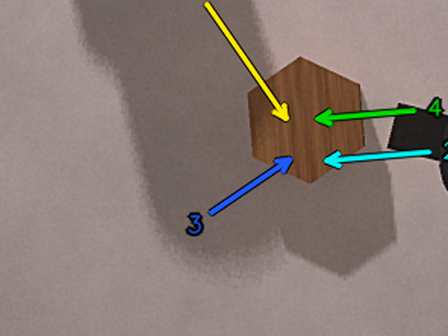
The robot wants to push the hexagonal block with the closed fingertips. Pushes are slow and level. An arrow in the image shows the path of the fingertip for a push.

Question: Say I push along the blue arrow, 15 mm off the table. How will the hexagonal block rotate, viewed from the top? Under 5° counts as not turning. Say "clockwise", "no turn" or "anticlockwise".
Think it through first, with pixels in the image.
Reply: The push goes from (211, 212) to (289, 159).
In the image, it goes mostly right.
The center of mass is at (307, 119).
The push's line passes below the center of mass.
Pushing right, below the center of mass, turns it counterclockwise.
Answer: anticlockwise
